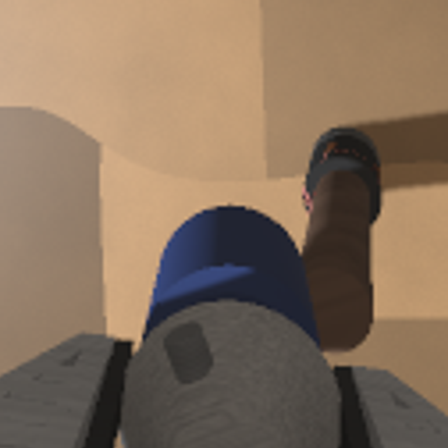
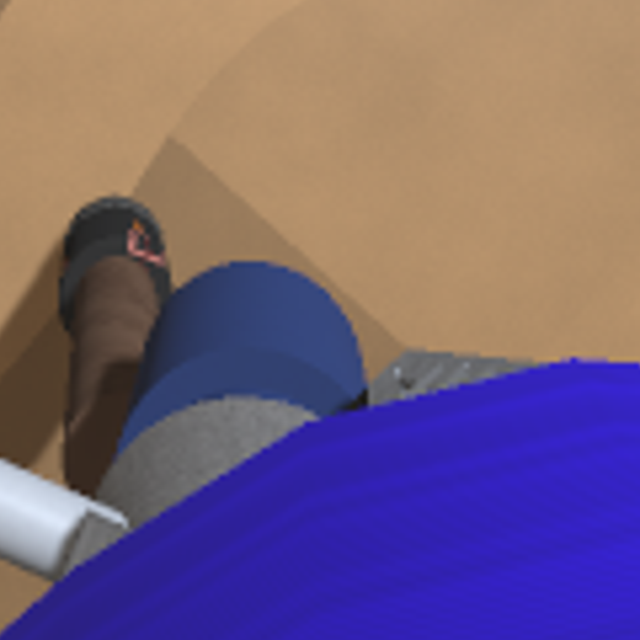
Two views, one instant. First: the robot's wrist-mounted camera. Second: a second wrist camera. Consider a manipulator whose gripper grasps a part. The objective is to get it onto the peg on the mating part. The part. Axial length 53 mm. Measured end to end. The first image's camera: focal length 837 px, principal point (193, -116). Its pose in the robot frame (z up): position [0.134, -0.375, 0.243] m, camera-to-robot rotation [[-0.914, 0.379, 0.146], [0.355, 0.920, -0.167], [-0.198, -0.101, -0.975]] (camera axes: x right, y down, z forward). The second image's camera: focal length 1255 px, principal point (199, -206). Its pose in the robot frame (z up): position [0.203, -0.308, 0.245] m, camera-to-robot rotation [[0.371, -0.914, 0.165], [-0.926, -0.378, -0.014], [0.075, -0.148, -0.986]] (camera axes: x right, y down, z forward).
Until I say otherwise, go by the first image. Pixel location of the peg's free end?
(331, 310)

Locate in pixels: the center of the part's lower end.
(231, 280)

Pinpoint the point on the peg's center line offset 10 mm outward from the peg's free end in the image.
(329, 338)

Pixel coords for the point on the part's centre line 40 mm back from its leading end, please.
(229, 428)

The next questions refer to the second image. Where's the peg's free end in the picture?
(122, 456)

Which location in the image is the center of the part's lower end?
(251, 373)

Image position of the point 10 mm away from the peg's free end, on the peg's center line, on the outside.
(123, 495)

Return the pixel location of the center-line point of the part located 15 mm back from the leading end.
(250, 436)

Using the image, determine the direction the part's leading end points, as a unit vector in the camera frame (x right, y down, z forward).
[0.05, 0.07, 1.00]

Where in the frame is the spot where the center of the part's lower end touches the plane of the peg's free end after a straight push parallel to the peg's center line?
(249, 367)

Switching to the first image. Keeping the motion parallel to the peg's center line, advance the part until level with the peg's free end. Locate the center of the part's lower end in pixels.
(233, 276)

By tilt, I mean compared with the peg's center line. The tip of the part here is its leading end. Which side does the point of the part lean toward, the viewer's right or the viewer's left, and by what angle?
The viewer's left, 9°

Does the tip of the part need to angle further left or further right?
Further right

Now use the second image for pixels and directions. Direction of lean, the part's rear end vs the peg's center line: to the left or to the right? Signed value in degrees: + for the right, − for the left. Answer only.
-8

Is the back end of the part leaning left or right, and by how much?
Left, 8°
